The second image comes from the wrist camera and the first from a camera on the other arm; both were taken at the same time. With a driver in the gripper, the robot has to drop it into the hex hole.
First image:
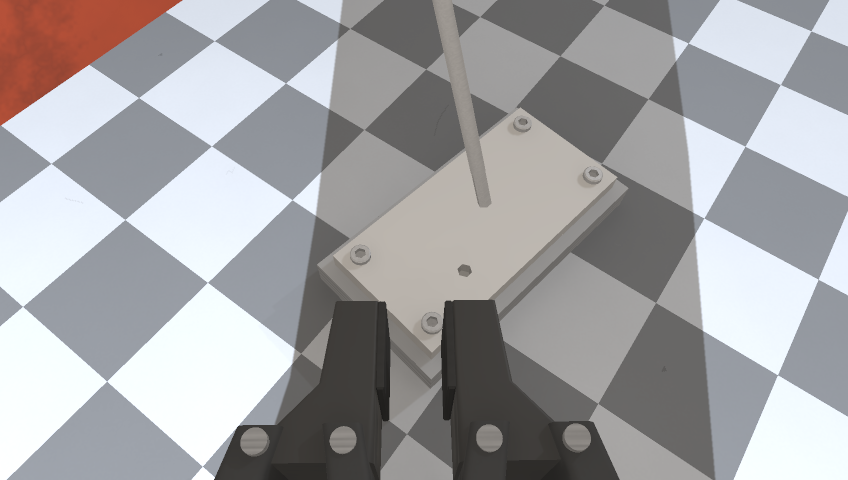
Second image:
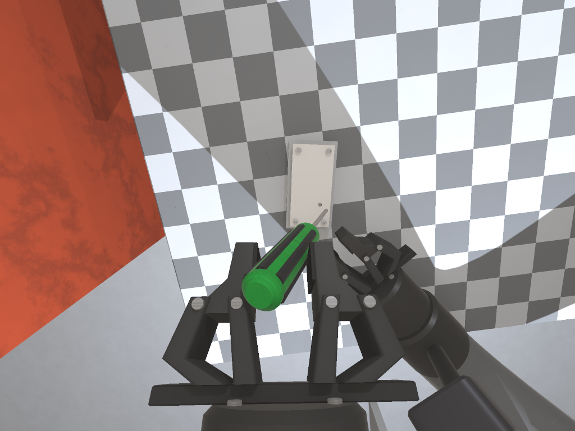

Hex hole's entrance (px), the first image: (464, 270)
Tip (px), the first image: (484, 203)
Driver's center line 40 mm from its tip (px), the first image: (451, 46)
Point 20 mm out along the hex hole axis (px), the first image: (471, 233)
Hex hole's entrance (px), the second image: (319, 204)
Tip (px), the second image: (326, 210)
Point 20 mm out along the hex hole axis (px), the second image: (322, 209)
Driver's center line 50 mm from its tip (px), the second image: (313, 226)
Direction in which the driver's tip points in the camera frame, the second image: [0.32, -0.24, 0.92]
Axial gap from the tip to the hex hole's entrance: 0.032 m
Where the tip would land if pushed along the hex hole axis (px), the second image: (320, 202)
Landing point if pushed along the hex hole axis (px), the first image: (472, 268)
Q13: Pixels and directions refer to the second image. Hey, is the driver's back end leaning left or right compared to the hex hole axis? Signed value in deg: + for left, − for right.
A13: 19
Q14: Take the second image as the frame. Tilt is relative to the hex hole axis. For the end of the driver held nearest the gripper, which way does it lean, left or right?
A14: left
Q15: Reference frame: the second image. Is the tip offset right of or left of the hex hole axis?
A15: Right
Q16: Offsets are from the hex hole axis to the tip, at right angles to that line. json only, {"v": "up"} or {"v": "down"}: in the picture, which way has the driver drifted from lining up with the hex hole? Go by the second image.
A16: {"v": "up"}
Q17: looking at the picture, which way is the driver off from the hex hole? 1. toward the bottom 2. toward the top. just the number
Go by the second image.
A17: 2
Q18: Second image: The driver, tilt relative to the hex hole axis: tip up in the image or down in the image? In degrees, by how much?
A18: 0 degrees
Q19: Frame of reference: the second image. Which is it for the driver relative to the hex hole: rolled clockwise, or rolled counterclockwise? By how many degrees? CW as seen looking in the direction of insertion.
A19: Counterclockwise, 2 degrees
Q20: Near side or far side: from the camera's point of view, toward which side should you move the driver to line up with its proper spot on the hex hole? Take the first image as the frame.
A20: Near side
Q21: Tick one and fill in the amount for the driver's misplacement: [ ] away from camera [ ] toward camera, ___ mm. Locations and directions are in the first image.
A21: Away from camera, 1 mm
